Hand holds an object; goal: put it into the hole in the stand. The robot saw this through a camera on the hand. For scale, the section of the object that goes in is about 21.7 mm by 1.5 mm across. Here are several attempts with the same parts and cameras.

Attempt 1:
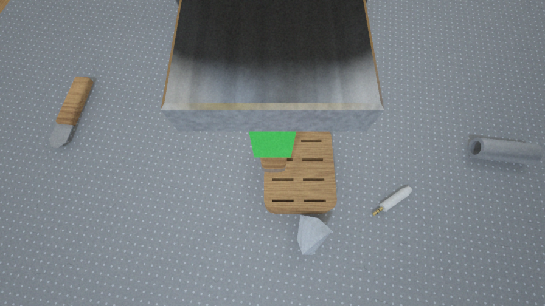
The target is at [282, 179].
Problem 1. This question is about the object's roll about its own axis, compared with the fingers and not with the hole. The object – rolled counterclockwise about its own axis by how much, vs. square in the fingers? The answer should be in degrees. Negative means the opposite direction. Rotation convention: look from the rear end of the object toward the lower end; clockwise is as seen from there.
0
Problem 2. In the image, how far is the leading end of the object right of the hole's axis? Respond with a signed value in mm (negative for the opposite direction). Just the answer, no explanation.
-10.0
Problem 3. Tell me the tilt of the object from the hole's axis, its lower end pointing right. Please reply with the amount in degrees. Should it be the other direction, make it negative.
0
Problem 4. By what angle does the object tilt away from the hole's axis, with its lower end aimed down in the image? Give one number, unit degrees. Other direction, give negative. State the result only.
0
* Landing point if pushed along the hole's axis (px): [273, 179]
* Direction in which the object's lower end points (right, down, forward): [0.00, 0.34, 0.94]
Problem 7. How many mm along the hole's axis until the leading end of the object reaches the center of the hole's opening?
Unclear from nearly end-on: roughly 12 to 41 mm. A side view would settle it.

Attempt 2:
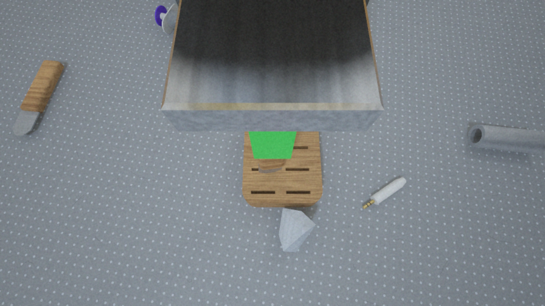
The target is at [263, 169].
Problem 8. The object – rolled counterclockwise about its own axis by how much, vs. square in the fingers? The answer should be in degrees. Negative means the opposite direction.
9
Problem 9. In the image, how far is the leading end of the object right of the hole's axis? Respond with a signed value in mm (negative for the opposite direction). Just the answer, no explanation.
6.1
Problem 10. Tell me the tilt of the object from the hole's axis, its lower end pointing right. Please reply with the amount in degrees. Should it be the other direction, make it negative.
-2
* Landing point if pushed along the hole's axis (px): [269, 172]
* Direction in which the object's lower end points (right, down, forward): [-0.04, 0.34, 0.94]
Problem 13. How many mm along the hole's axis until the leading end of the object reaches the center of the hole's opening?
Unclear at this size: roughly 0 to 12 mm. A closer look would help.

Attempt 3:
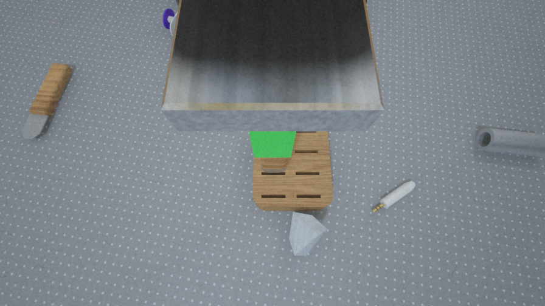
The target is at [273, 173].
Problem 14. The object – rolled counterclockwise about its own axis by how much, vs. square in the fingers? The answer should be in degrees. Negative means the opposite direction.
0
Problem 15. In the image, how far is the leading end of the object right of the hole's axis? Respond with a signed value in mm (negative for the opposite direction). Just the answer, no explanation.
0.0
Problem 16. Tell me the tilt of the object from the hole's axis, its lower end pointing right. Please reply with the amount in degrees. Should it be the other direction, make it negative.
0
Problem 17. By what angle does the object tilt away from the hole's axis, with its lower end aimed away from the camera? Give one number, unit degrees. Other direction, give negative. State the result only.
0
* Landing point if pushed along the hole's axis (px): [273, 173]
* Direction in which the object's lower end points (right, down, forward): [0.00, 0.34, 0.94]
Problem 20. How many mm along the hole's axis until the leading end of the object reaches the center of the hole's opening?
Unclear at this size: roughly 0 to 14 mm. A closer look would help.

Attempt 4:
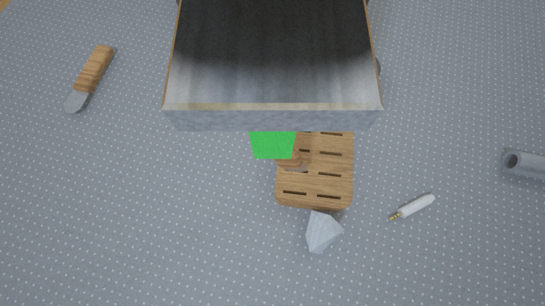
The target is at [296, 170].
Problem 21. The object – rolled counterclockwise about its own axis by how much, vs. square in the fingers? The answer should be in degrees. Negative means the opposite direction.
-7
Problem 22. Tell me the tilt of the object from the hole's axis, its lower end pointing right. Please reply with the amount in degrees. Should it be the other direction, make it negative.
14
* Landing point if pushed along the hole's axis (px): [295, 175]
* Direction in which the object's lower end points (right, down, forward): [0.25, 0.33, 0.91]
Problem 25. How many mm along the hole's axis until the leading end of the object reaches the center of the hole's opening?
Unclear at this size: roughly 0 to 24 mm. A closer look would help.

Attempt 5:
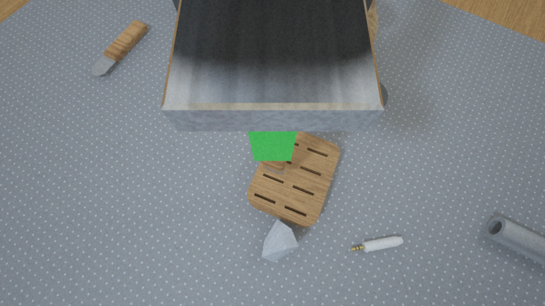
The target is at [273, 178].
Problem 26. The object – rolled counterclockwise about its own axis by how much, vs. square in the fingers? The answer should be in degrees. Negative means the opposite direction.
-22
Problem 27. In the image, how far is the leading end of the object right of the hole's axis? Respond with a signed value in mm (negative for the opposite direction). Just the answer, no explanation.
0.1
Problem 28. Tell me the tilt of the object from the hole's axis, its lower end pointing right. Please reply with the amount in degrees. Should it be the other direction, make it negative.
0
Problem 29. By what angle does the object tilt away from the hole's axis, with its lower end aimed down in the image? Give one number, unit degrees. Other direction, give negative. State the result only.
0
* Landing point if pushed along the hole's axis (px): [273, 177]
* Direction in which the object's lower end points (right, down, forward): [0.00, 0.34, 0.94]
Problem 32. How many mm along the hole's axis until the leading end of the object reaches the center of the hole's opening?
Unclear from nearly end-on: roughly 5 to 33 mm. A side view would settle it.

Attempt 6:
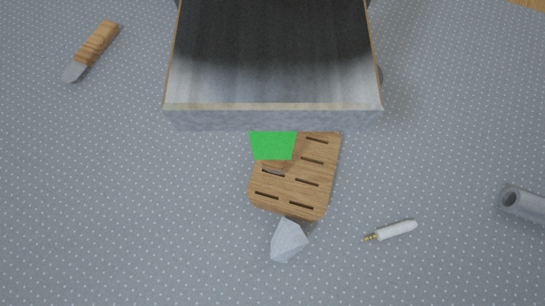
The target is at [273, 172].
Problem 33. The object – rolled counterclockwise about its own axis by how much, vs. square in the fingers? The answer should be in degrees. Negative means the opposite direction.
-16
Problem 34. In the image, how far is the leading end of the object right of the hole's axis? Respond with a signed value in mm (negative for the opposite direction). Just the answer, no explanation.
0.0
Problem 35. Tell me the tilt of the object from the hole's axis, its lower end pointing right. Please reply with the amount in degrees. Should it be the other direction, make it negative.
0
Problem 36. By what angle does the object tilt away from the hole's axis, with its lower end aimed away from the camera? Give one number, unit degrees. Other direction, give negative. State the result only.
0
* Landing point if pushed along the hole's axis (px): [273, 172]
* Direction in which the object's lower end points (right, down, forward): [0.00, 0.35, 0.94]
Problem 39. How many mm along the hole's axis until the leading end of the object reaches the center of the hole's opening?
Unclear at this size: roughly 0 to 11 mm. A closer look would help.

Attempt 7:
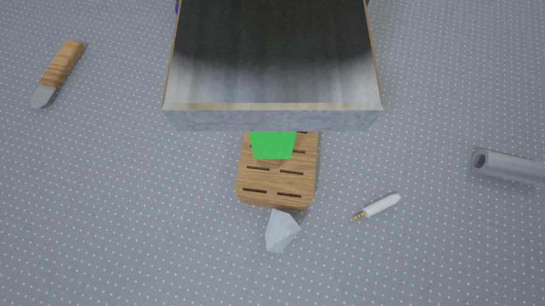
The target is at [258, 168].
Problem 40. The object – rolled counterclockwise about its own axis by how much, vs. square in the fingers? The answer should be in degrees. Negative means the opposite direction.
-9
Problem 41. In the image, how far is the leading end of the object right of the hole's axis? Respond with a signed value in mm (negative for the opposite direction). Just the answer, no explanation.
9.4
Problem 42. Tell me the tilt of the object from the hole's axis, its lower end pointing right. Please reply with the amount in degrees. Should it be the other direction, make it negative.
-3
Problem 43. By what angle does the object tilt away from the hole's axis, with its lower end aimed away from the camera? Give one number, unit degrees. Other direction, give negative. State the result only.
3
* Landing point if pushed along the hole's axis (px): [267, 169]
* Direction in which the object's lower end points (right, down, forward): [-0.06, 0.29, 0.95]
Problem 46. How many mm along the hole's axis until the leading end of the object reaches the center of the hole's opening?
Unclear at this size: roughly 0 to 16 mm. A closer look would help.
